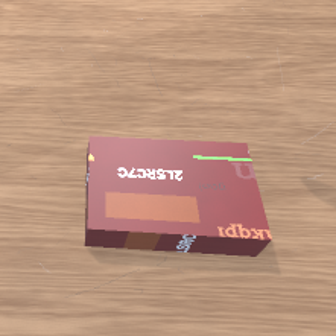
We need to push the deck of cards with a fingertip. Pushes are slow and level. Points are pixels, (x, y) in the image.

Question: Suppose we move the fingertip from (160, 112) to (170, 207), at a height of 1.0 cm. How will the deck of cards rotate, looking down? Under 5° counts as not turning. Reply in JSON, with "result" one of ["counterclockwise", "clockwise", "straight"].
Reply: {"result": "straight"}

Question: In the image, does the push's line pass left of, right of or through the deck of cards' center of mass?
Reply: Through it

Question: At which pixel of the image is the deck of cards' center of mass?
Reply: (168, 193)

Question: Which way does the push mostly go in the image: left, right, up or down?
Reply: down
